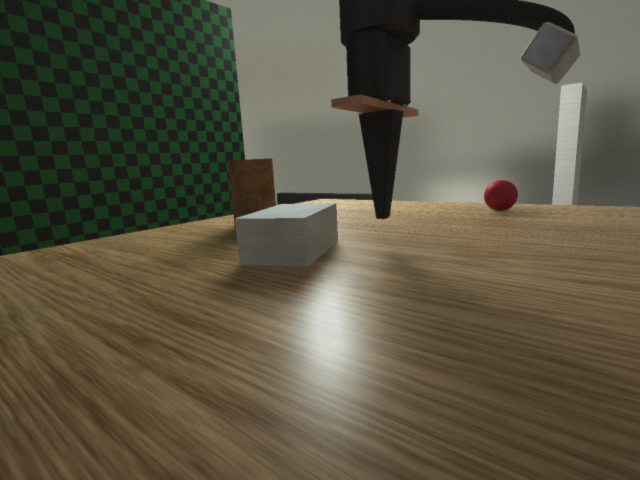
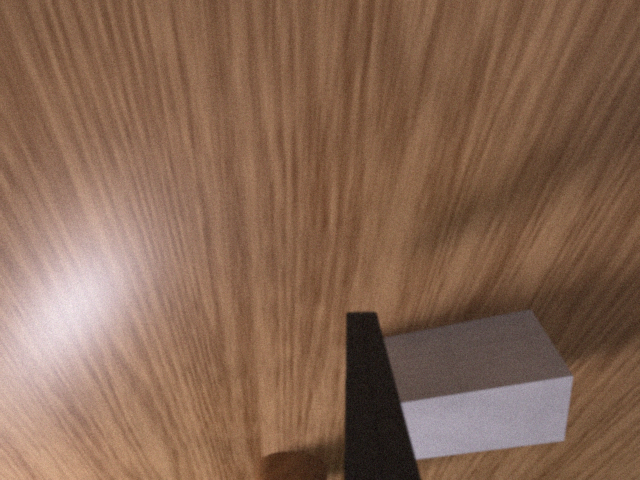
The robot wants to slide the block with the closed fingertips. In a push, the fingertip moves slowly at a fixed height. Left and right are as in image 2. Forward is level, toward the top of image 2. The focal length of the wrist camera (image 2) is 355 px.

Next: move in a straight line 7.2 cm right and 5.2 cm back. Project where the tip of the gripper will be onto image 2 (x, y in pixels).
(500, 391)

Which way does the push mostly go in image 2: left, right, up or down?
right

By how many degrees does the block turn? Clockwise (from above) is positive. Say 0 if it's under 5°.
29

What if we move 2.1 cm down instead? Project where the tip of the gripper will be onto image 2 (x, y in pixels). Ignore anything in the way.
(357, 282)
